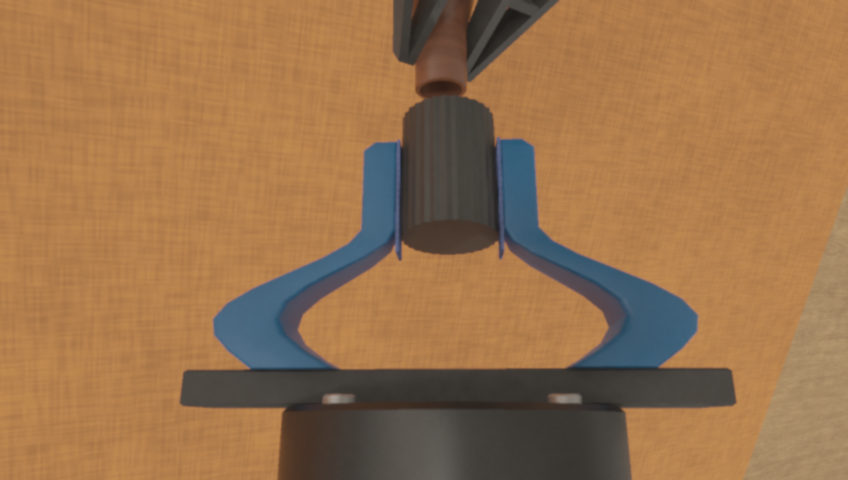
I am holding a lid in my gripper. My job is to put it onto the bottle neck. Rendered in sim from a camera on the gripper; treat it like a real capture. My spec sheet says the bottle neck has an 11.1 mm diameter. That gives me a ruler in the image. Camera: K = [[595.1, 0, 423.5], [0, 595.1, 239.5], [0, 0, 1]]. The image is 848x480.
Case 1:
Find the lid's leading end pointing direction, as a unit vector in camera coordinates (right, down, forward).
[0.00, -0.93, 0.36]
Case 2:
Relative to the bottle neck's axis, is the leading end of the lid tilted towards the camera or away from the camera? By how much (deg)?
9° away
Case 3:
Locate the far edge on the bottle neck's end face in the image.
(441,102)
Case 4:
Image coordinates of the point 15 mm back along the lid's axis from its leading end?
(449,188)
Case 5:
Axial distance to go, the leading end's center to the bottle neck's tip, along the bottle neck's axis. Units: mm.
8.4 mm
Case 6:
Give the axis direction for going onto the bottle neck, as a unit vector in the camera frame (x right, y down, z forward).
[0.00, -0.98, 0.21]
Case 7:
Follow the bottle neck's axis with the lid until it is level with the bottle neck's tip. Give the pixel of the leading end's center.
(447,83)
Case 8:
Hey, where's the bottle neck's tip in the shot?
(441,90)
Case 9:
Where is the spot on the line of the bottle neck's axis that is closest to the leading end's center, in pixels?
(441,127)
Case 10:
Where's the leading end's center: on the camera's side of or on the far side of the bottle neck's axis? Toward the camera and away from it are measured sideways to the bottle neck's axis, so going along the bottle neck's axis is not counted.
camera's side
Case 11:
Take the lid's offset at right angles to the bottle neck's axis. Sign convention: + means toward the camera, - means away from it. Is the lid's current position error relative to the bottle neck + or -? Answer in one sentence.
The error is +.
